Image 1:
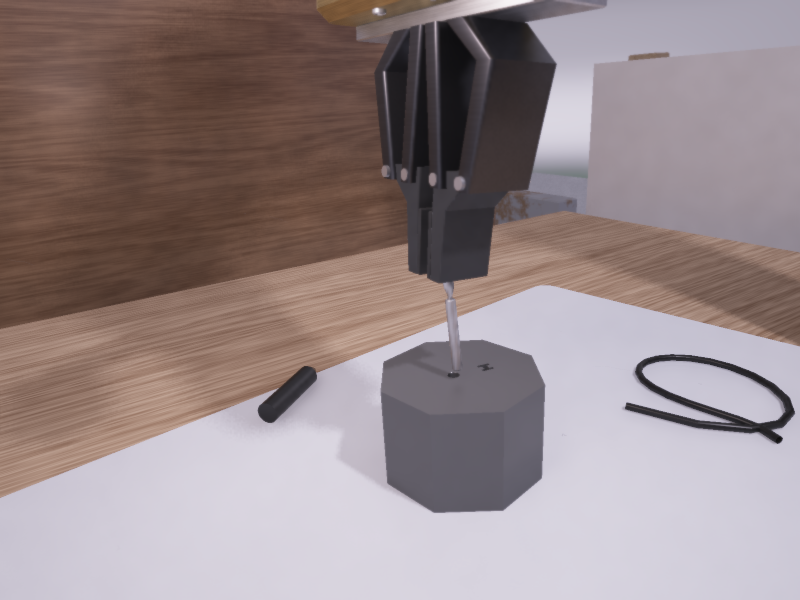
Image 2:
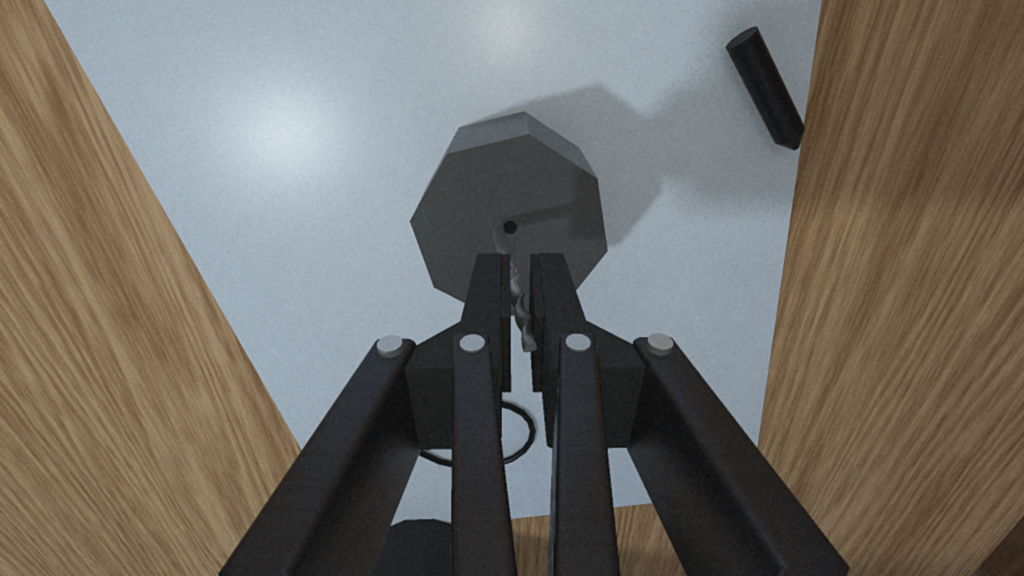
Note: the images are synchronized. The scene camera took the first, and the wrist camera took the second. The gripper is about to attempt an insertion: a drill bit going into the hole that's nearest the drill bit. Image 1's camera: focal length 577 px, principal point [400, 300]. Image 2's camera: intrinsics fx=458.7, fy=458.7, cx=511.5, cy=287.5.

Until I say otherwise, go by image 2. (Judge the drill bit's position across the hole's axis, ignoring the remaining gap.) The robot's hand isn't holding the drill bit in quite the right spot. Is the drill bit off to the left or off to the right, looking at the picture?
It's off to the left.

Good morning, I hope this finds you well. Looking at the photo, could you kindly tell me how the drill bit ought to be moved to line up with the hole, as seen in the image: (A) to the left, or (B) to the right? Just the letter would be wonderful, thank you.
B

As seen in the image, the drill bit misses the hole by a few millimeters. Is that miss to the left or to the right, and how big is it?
To the left, 4.2 mm

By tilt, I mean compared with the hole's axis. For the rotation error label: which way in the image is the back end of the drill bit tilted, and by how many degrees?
Right, 7°

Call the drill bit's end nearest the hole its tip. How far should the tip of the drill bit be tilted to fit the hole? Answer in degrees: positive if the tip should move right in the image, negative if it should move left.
+7°

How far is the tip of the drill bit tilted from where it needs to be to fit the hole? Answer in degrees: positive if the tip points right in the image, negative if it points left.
-7°

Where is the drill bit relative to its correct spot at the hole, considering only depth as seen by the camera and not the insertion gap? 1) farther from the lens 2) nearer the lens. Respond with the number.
2

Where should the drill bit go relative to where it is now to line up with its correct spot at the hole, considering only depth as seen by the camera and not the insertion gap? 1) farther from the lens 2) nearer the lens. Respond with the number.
1

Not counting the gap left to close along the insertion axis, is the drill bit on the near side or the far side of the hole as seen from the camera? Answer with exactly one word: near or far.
near
